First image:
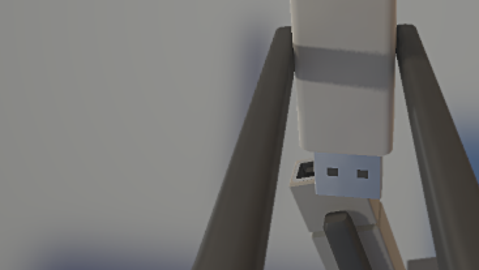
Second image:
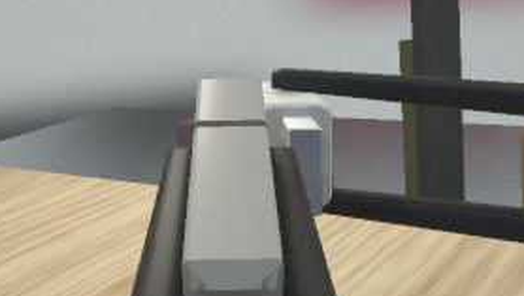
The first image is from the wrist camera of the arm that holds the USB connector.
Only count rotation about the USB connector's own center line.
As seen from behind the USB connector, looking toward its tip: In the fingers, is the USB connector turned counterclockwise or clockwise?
clockwise
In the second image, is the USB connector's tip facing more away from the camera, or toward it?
toward
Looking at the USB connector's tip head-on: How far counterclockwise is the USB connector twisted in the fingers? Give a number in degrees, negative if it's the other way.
8
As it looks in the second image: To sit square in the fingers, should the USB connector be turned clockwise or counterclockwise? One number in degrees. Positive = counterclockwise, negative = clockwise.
-8
